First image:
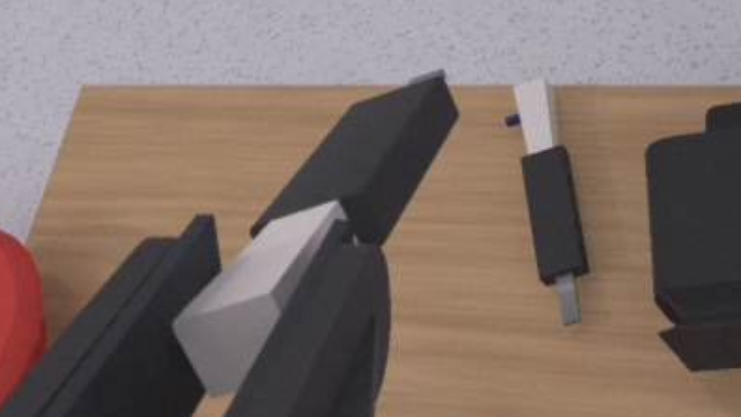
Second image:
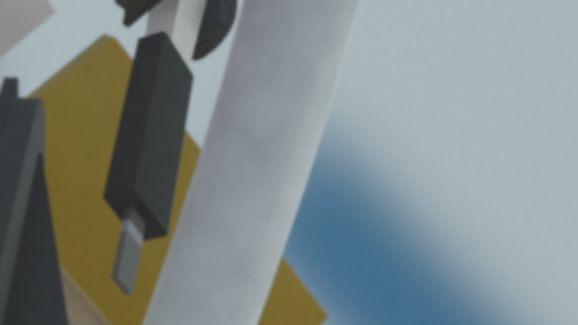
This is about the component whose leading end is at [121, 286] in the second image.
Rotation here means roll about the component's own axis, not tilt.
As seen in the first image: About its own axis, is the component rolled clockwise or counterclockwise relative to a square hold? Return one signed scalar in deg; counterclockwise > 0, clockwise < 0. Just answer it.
21
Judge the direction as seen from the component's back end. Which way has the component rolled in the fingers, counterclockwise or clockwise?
Counterclockwise
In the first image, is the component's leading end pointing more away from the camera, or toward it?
Away
